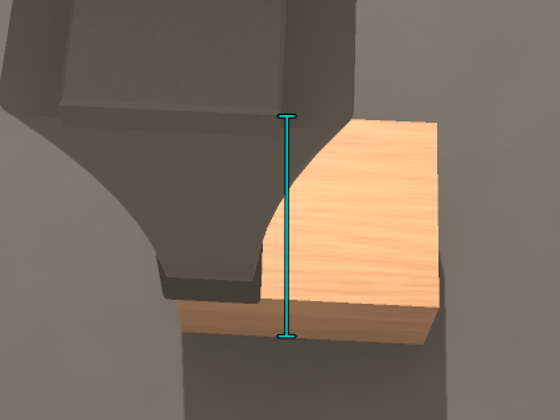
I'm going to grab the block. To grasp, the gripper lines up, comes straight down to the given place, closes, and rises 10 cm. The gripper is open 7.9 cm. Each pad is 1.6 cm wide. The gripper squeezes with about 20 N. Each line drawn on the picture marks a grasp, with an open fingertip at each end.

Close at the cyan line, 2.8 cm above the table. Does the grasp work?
Yes.
